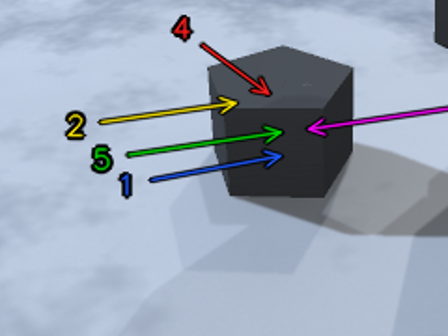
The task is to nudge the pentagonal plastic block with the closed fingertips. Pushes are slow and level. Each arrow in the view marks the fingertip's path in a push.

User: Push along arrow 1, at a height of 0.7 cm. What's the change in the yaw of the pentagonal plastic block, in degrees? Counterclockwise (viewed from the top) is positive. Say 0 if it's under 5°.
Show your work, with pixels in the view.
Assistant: The push goes from [151, 180] to [280, 156].
In the view, it goes mostly right.
The center of mass is at [279, 120]. Projected to the push's height, it's at [280, 138].
The push's line passes below the center of mass.
Pushing right, below the center of mass, turns it counterclockwise.
Answer: 36
